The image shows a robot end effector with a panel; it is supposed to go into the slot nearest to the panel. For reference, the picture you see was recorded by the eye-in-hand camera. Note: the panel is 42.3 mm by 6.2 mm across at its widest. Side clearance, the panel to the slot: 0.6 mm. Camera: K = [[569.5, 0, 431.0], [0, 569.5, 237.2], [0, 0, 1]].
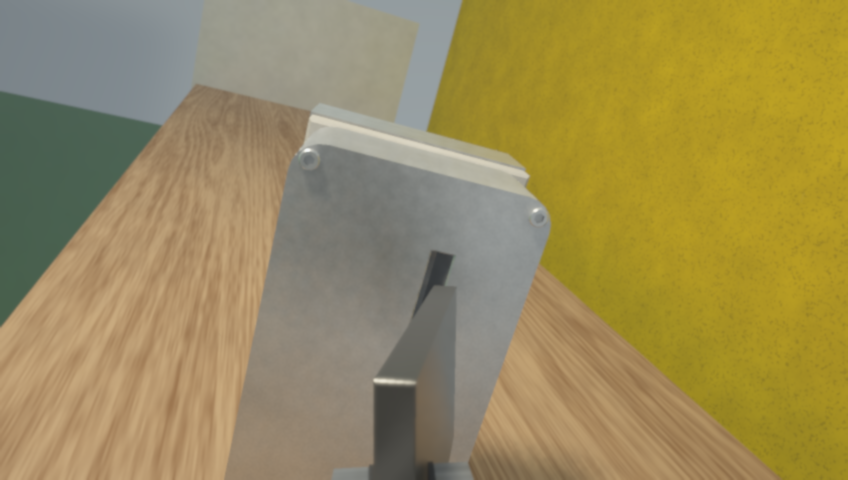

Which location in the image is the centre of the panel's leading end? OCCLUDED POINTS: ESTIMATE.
[444, 361]
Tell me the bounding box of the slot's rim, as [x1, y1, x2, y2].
[397, 251, 454, 372]
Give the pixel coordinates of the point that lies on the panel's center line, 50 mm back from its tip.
[417, 445]
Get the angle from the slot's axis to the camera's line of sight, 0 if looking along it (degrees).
26 degrees
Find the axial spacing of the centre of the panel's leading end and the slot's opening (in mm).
31.7 mm
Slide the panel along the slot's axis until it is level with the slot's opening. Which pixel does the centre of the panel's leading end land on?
[433, 311]
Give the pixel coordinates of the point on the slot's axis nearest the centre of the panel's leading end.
[433, 365]
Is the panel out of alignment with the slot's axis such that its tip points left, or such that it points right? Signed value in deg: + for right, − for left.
10
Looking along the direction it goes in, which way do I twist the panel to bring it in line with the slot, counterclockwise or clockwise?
Twist it 15° clockwise.
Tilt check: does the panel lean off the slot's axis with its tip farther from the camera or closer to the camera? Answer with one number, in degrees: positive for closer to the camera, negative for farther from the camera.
-15
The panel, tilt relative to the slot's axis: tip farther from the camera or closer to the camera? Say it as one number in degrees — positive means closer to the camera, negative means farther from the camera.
-15
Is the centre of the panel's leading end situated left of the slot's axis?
No
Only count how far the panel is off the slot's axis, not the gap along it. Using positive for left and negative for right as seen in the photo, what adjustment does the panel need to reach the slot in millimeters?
+3.0 mm
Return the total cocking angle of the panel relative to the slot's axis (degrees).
17 degrees
